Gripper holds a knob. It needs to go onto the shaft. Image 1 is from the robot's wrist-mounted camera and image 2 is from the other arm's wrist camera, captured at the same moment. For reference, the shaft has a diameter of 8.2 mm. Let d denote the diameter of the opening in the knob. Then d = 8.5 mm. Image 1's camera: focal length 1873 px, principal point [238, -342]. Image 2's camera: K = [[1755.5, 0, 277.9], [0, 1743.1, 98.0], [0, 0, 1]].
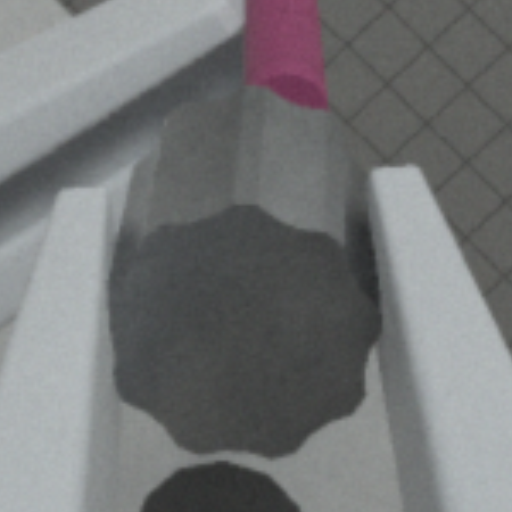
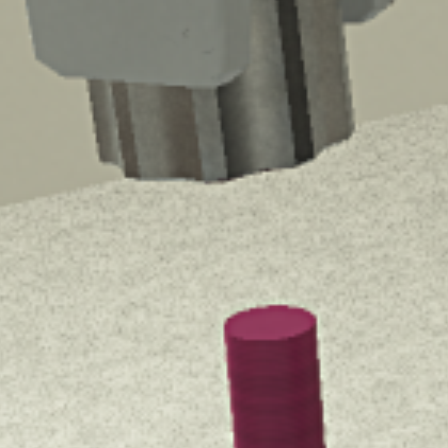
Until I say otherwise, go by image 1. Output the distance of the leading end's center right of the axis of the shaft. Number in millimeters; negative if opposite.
-3.6
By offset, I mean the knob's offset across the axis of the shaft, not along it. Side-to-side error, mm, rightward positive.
-3.6 mm
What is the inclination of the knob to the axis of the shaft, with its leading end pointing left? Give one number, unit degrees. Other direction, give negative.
-2
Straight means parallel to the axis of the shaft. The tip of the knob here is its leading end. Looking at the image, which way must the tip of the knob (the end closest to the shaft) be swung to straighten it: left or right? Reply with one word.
left
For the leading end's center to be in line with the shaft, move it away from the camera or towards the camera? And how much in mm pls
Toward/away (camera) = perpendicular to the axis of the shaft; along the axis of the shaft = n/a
Away, 0.5 mm
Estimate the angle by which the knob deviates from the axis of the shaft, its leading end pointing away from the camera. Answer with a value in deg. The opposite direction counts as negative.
1
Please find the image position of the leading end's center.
[251, 199]
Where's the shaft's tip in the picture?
[286, 113]
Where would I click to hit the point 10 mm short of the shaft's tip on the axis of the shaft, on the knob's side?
[289, 161]
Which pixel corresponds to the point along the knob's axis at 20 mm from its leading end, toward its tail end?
[241, 320]
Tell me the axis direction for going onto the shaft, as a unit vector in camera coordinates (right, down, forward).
[0.00, -0.21, 0.98]
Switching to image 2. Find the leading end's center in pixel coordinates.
[227, 142]
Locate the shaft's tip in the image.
[269, 322]
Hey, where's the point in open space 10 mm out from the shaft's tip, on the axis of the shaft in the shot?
[260, 215]
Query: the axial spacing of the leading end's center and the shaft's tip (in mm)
17.7 mm
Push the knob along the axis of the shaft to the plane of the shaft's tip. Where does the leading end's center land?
[244, 336]
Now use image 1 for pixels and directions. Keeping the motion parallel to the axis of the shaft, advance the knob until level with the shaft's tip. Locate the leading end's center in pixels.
[250, 110]
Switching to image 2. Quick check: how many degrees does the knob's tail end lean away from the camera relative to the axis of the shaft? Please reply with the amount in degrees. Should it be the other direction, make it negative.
-1
